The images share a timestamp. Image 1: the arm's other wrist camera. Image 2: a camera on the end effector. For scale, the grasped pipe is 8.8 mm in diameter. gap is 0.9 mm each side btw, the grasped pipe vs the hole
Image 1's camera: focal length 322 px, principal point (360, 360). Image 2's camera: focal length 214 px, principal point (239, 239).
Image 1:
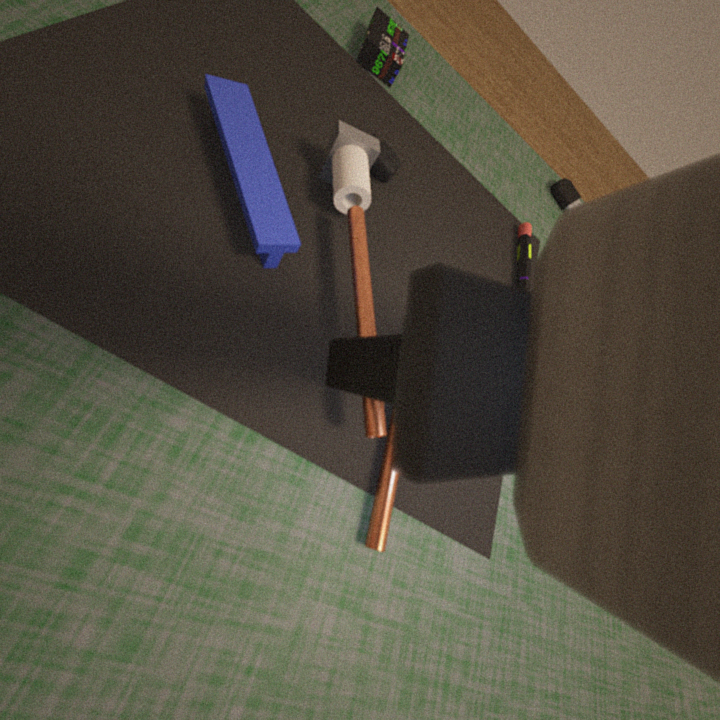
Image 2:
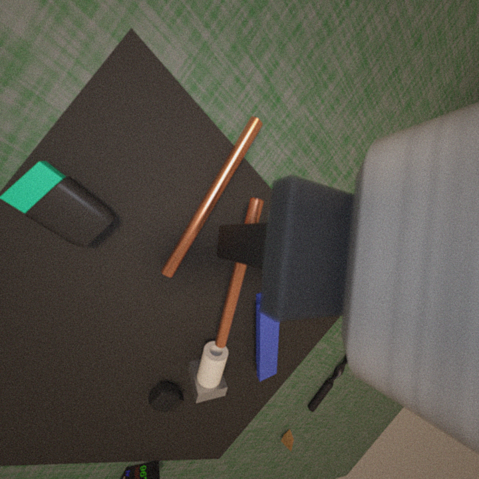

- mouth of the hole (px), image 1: (352, 200)
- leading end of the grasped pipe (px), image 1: (355, 212)
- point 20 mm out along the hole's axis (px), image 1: (354, 231)
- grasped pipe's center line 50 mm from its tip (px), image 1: (363, 298)
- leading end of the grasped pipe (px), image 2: (220, 343)
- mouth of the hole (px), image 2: (216, 350)
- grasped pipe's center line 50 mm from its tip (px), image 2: (234, 287)
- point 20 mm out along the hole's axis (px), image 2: (221, 330)
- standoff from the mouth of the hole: 9.9 mm
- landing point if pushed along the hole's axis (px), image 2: (217, 353)
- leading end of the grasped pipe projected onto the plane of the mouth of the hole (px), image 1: (354, 196)
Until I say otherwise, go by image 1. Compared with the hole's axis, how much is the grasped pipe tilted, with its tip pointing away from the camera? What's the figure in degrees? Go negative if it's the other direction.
-1
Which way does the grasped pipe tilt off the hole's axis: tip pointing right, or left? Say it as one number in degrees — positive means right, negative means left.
-1
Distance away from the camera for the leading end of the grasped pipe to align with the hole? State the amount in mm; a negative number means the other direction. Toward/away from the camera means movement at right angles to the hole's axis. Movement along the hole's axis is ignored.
2.6
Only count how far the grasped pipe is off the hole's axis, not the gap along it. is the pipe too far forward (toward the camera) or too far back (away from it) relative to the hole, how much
too far forward, 2.6 mm
